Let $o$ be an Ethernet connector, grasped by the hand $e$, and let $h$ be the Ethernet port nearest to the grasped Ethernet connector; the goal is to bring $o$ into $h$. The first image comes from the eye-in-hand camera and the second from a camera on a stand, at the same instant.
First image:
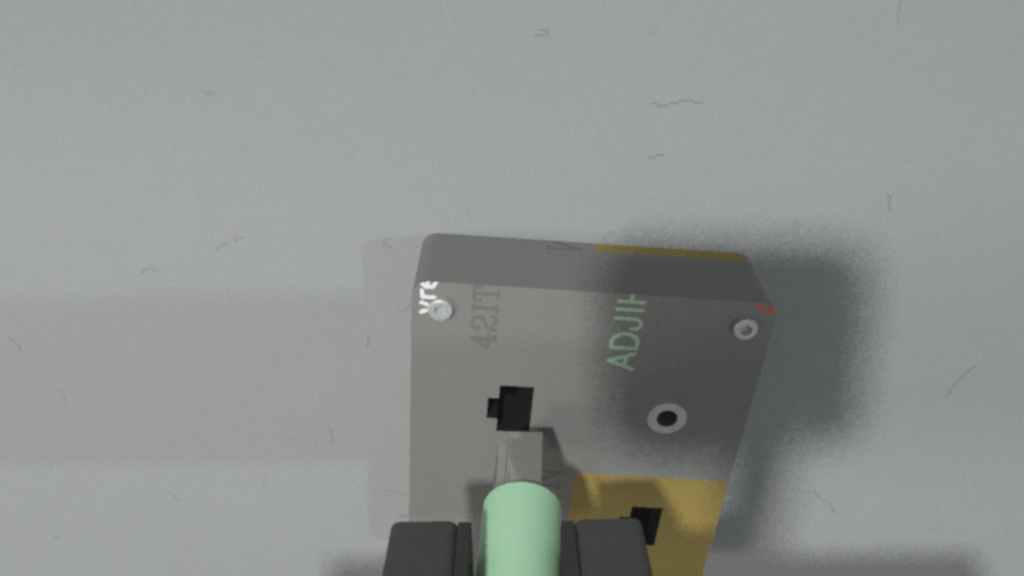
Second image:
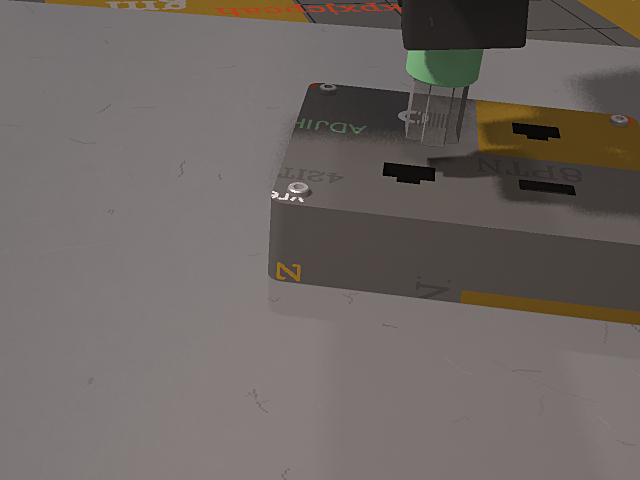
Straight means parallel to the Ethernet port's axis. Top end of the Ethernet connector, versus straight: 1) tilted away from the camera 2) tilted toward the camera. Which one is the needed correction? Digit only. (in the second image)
1
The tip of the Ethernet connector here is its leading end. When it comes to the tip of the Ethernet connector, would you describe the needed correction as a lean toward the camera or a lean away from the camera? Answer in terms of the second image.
Toward
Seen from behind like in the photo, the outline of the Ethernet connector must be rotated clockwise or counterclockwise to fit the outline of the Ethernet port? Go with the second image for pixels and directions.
clockwise
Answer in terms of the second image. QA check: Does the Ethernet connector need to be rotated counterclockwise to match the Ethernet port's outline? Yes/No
No
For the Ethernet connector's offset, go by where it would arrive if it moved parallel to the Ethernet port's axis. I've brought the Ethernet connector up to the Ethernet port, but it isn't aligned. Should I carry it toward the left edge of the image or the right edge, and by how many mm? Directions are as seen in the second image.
The left edge, 4 mm
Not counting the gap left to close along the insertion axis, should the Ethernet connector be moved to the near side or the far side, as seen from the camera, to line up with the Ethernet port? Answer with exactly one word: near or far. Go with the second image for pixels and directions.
near
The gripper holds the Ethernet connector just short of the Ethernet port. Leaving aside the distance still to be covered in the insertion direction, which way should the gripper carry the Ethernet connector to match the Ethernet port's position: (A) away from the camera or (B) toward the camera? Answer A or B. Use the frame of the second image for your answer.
B
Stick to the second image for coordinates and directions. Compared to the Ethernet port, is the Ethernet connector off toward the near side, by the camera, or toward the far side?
Toward the far side, 3 mm.
